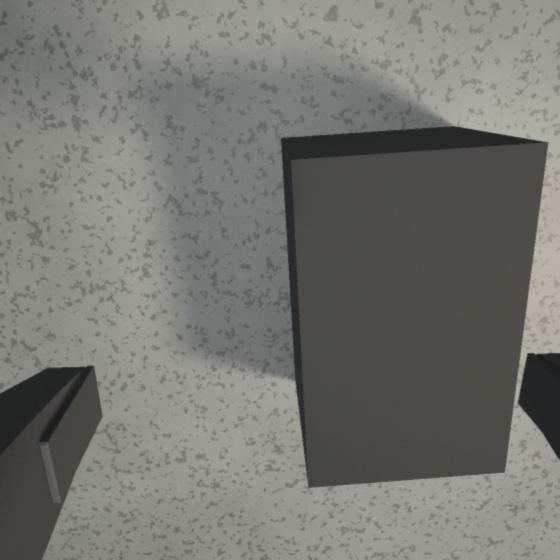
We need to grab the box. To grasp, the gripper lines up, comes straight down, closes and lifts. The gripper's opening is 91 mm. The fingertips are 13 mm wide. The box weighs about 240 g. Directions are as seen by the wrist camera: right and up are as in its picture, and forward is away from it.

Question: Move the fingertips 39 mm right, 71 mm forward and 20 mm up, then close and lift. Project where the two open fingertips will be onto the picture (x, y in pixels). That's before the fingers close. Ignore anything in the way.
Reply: [281, 290] and [531, 284]

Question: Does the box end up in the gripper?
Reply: No.
